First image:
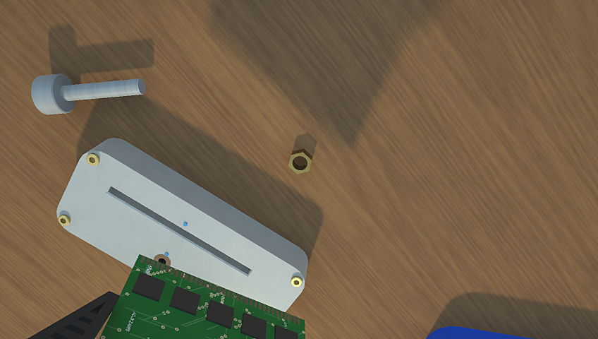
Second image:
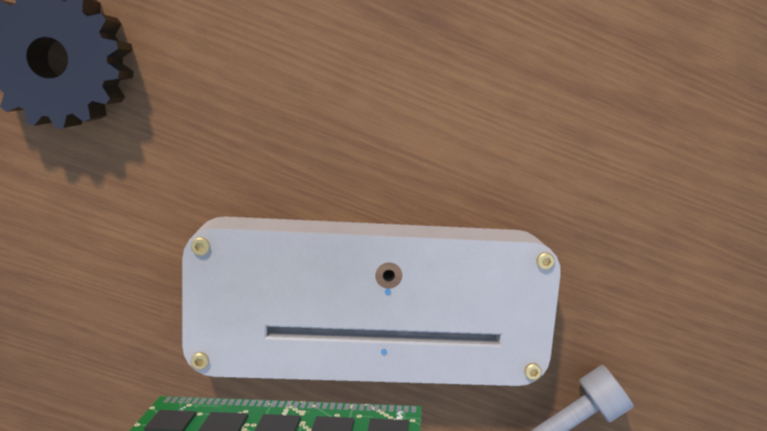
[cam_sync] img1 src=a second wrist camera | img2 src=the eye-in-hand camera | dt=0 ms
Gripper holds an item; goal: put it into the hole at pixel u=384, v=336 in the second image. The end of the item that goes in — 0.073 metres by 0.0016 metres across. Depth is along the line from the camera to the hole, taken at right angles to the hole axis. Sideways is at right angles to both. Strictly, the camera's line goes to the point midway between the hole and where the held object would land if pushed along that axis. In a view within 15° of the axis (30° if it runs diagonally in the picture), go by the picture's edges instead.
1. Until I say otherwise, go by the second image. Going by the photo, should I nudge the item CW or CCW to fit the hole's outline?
Nudge it 4° CW.
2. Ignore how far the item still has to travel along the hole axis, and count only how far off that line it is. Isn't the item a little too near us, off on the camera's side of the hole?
No
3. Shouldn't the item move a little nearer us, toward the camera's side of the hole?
Yes
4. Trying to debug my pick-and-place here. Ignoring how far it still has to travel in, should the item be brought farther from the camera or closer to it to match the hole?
Closer
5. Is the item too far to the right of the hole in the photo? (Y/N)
N
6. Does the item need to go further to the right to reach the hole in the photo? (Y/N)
Y
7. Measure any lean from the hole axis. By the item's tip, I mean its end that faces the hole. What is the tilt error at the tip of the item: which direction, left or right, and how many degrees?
Right, 8°
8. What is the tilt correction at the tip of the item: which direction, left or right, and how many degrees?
Left, 8°
